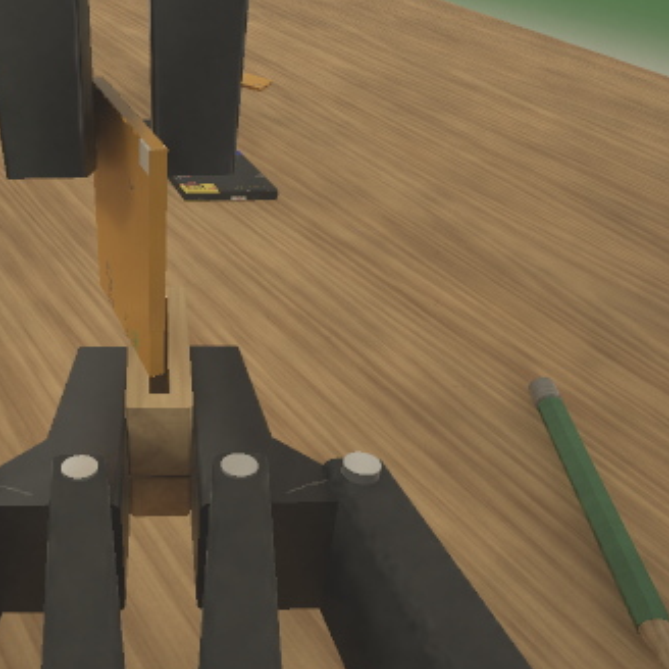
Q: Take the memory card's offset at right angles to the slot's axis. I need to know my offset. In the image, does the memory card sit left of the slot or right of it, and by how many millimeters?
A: Left of it, 4.4 mm
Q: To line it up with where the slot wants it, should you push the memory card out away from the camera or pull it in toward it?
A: Push out
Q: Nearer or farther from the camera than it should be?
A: nearer
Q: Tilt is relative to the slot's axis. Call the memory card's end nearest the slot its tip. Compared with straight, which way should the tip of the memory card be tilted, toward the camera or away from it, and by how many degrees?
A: Toward the camera, 2°
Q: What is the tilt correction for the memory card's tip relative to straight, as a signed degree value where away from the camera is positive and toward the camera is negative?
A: -2°
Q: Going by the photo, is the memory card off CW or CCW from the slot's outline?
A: It's off 20° CCW.
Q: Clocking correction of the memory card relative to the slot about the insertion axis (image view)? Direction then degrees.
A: CW 20 deg
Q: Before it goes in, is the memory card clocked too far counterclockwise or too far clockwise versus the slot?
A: counterclockwise
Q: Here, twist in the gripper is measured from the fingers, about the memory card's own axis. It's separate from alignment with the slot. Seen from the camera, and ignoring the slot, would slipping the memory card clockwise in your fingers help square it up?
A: Yes
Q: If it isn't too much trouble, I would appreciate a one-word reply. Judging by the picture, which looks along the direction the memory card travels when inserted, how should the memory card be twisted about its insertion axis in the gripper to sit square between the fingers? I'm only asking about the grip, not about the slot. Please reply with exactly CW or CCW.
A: CW
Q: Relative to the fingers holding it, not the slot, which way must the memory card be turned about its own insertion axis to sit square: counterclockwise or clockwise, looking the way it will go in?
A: Clockwise
